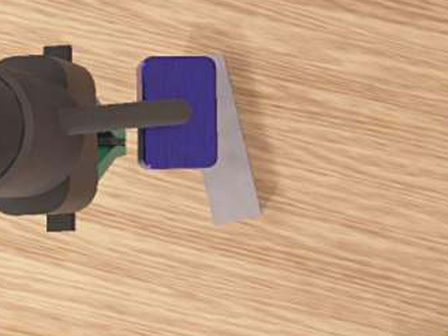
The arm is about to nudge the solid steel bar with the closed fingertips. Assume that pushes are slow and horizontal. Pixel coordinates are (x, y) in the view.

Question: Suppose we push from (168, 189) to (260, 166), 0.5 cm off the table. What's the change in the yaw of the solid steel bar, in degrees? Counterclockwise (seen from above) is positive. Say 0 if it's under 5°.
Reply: 44
